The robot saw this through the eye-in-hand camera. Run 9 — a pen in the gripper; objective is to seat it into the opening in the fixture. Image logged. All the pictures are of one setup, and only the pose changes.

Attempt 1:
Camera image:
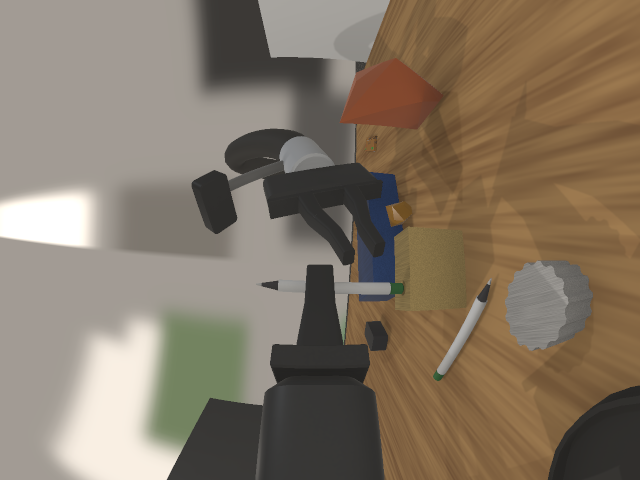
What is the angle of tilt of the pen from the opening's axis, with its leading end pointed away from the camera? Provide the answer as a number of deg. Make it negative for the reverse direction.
0
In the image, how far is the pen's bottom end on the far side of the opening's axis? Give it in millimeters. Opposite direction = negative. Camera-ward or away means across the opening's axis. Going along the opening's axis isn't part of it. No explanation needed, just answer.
0.2
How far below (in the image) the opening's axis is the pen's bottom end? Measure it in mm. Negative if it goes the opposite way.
0.2
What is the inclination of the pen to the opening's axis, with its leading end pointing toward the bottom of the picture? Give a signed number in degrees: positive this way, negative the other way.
0
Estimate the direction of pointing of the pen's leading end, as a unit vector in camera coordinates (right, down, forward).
[1.00, 0.04, 0.04]

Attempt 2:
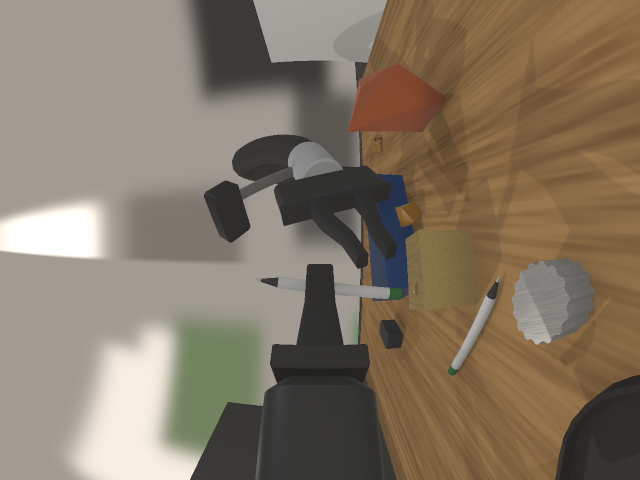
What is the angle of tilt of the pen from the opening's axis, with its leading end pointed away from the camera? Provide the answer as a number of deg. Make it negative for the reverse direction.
4
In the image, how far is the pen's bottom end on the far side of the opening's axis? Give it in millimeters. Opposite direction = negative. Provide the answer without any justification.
-3.6
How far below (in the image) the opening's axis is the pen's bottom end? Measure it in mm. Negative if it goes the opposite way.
3.3
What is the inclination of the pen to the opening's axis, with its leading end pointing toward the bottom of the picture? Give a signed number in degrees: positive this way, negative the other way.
6
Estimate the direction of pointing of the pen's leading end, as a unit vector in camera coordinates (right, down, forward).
[0.99, 0.12, 0.04]

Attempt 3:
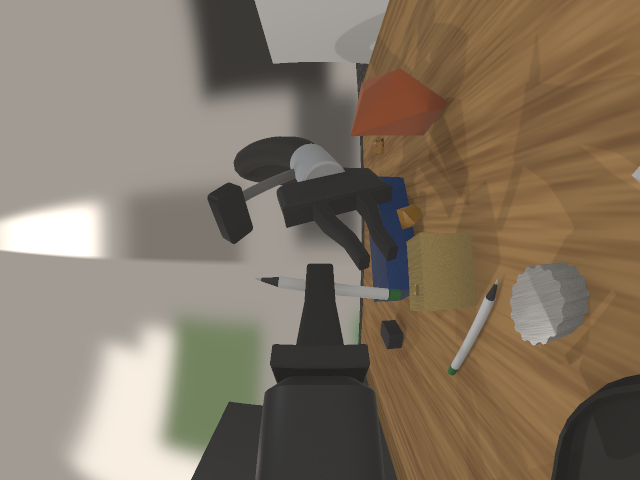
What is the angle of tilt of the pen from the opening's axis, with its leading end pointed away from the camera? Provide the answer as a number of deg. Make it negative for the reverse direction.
7
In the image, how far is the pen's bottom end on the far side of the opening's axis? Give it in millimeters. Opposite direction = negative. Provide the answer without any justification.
-4.7
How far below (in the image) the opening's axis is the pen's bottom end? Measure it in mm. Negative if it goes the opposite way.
2.9
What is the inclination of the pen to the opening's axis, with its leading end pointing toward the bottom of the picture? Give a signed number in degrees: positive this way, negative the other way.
7
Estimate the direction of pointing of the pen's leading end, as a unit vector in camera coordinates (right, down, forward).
[0.99, 0.14, 0.09]

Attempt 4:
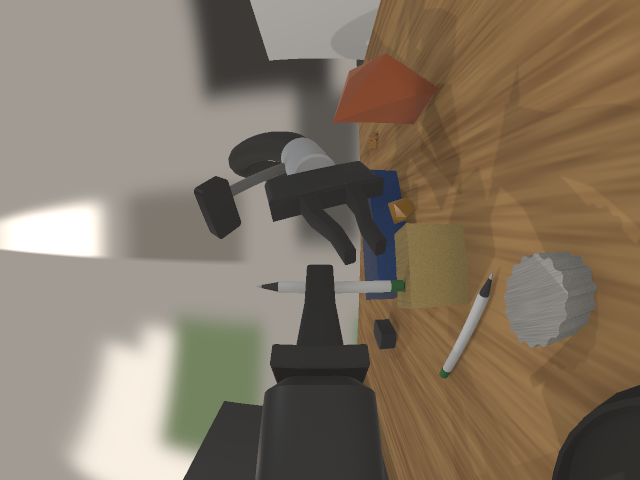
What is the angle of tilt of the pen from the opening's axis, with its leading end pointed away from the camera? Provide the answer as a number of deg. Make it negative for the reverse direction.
0
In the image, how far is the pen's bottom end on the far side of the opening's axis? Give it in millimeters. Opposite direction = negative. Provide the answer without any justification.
0.0
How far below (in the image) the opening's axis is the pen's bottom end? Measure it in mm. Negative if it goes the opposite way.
0.0
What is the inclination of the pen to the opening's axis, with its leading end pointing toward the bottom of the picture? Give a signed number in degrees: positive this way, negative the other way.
0
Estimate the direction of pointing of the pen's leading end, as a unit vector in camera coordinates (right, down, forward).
[1.00, 0.00, 0.00]

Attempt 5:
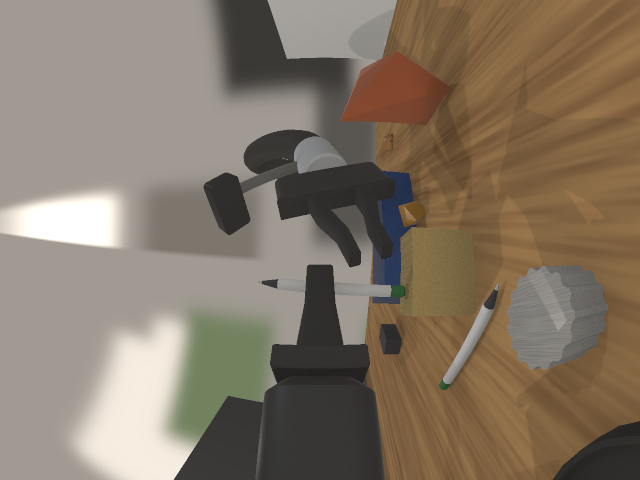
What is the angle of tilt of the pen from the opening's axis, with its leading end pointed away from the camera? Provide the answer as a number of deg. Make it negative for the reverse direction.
-1
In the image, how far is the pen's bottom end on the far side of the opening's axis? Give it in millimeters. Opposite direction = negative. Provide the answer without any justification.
2.6
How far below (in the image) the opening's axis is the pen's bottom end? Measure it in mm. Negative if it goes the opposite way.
-0.1
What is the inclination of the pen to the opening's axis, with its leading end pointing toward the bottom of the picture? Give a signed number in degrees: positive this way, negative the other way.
1
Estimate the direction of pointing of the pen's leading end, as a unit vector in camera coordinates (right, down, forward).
[1.00, 0.06, -0.08]

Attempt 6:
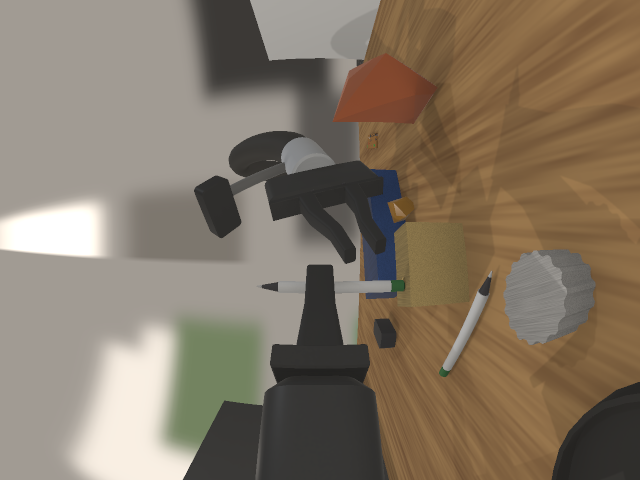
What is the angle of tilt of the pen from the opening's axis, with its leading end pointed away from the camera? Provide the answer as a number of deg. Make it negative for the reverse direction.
-1
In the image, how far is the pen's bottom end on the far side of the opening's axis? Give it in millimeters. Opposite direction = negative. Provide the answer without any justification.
-1.0
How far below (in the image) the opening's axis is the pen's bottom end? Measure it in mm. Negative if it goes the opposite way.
1.0
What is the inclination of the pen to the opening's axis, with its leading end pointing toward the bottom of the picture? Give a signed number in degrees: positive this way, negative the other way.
0
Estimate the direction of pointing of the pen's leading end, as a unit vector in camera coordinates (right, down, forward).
[1.00, 0.00, -0.01]

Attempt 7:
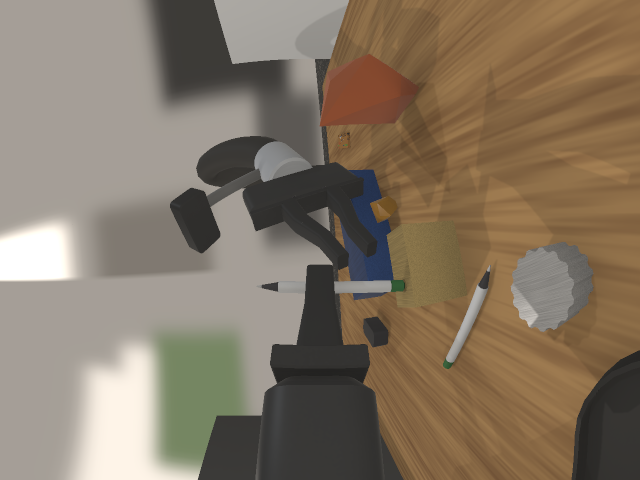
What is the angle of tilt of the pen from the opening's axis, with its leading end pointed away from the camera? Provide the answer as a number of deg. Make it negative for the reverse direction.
-6
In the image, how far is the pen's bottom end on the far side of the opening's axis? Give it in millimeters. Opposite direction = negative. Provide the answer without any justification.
-2.5
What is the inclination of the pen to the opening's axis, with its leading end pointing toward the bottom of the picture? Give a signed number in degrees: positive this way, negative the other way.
7
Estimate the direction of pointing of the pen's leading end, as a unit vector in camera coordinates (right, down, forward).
[1.00, 0.00, 0.00]

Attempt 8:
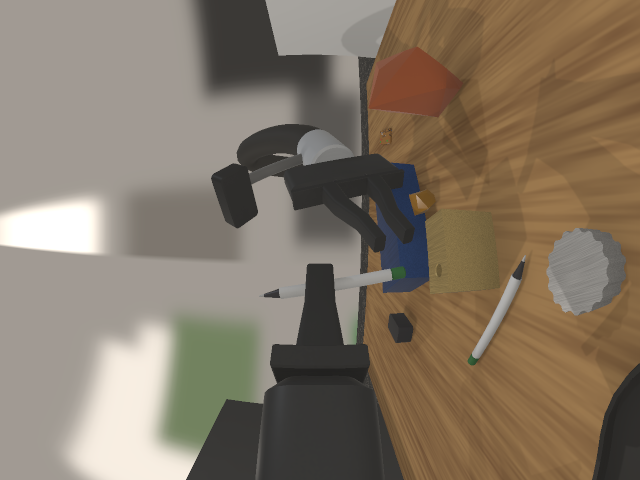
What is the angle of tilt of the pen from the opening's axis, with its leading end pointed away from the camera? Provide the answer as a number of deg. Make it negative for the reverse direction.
-5
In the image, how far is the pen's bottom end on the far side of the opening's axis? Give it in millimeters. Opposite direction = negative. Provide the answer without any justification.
1.5
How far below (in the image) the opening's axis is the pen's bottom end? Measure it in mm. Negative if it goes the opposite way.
0.2
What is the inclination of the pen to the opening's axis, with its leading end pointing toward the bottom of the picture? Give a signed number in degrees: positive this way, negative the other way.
-10
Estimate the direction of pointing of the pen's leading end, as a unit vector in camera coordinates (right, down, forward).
[0.98, -0.17, -0.05]
